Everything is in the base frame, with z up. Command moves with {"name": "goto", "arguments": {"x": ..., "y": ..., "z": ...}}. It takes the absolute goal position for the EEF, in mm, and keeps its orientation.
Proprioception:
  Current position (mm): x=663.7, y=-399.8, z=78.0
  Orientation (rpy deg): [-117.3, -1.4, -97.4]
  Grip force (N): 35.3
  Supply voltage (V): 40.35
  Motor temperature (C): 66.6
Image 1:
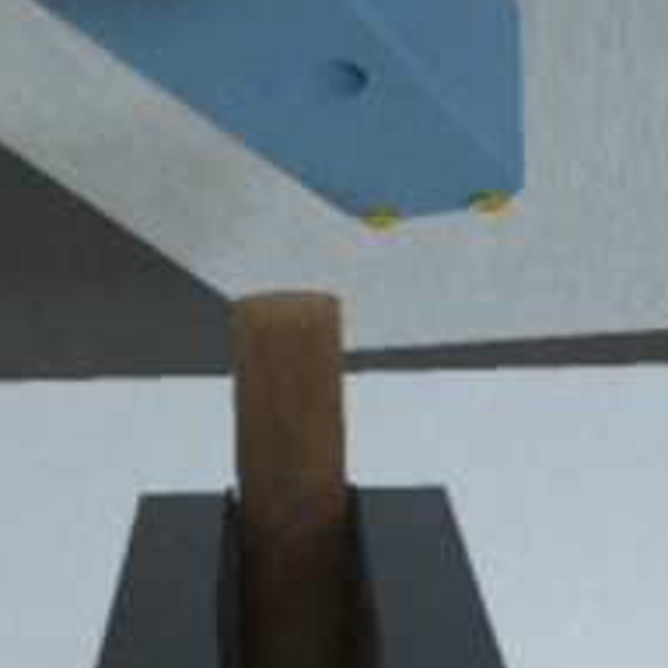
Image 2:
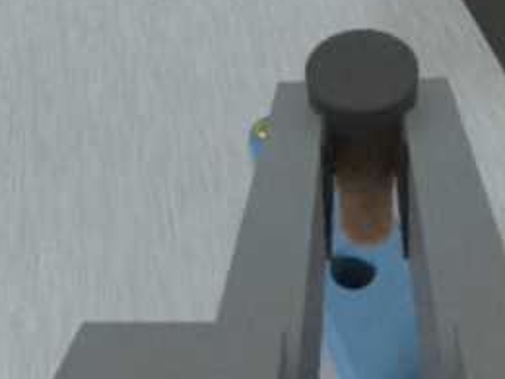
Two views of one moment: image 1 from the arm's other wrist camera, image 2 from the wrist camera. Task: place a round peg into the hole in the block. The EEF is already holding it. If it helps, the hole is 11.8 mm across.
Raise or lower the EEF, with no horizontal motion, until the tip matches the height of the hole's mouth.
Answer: {"name": "goto", "arguments": {"x": 663.7, "y": -399.8, "z": 53.8}}
